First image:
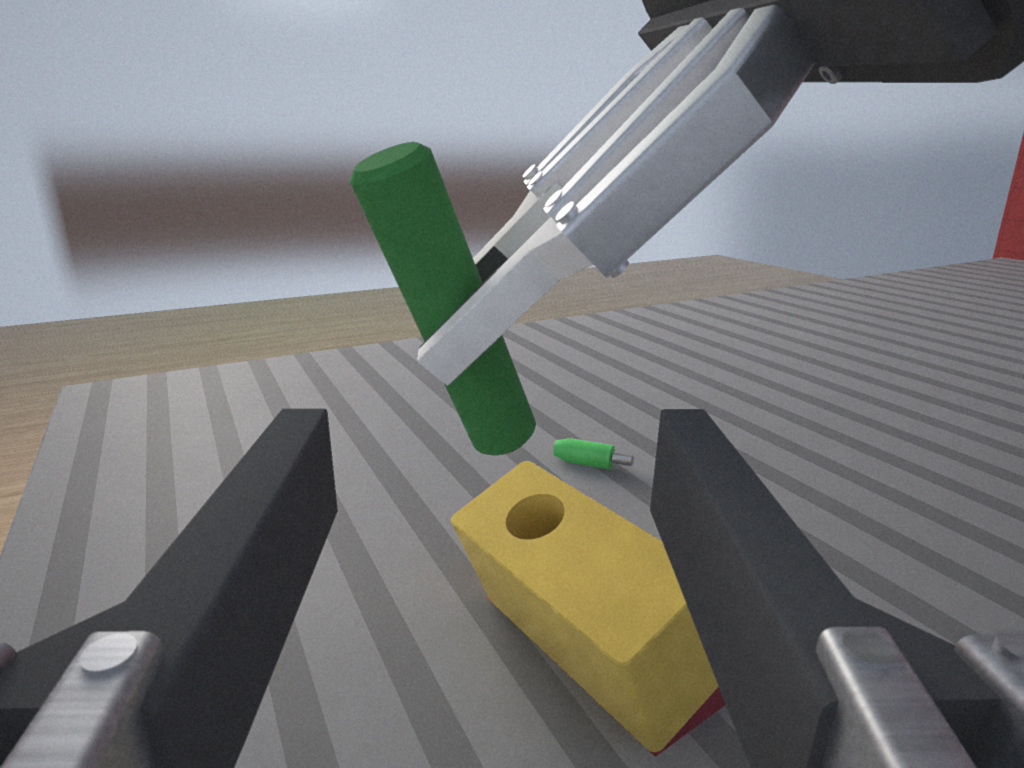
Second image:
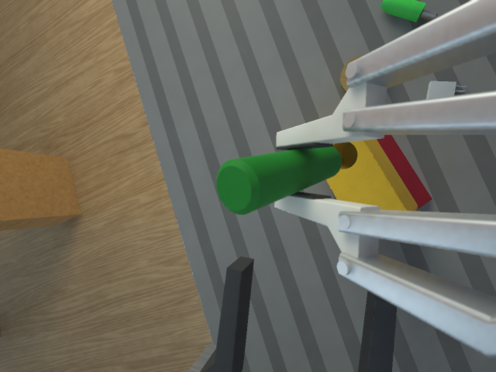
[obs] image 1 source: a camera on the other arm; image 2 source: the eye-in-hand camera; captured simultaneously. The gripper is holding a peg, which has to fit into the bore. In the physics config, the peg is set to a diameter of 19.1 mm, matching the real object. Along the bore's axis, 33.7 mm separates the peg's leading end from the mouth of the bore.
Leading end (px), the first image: (505, 436)
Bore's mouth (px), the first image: (534, 515)
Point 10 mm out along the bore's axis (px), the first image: (525, 493)
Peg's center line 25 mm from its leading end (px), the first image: (476, 367)
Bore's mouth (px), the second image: (342, 155)
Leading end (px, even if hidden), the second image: (326, 161)
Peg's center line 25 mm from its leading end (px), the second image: (307, 166)
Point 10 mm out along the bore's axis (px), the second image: (337, 156)
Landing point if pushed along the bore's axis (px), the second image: (344, 157)
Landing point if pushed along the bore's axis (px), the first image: (538, 518)
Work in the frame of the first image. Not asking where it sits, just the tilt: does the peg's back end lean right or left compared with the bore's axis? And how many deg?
1° left
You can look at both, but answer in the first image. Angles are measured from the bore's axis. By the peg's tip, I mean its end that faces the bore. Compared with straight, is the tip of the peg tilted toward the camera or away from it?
The tip is tilted 2° away from the camera.
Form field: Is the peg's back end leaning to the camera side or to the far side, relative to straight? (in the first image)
The back end leans 2° to the camera side.
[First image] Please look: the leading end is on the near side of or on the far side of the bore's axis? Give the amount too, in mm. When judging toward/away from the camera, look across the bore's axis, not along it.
1.8 mm to the near side
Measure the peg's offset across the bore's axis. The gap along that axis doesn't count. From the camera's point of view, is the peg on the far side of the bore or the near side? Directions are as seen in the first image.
The near side
